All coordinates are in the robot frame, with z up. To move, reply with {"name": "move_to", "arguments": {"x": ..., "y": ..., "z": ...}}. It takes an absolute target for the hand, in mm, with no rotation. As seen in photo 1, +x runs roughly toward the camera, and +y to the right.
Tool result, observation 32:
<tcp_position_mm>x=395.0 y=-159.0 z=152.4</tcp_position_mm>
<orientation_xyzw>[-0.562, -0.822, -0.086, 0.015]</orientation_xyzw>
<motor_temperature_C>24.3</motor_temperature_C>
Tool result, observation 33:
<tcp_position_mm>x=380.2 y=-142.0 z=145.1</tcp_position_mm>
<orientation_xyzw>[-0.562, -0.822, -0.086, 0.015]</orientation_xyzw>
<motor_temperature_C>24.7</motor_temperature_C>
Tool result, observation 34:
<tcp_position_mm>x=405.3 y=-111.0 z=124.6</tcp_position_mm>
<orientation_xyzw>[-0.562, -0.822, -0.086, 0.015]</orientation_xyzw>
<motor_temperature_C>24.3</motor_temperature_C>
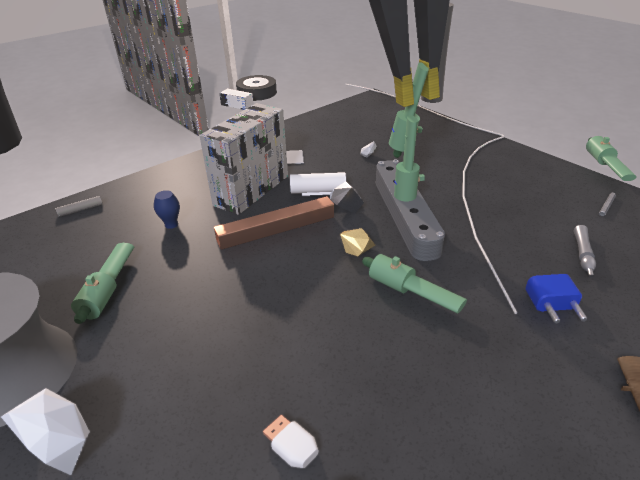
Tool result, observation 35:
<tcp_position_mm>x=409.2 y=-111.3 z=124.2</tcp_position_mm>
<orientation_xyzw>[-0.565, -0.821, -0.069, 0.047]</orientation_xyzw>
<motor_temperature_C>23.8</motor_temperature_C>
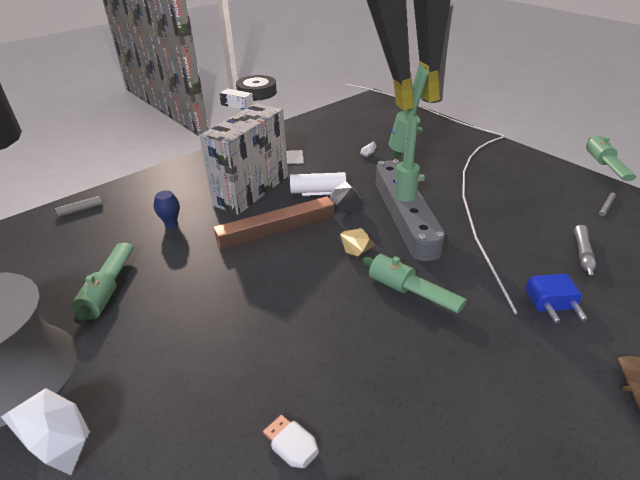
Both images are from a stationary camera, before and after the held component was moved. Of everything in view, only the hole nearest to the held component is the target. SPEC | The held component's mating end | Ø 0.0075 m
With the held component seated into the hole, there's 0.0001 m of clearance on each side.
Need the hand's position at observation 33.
x=380.2 y=-142.0 z=145.1

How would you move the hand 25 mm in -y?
{"name": "move_to", "arguments": {"x": 409.2, "y": -136.3, "z": 124.2}}
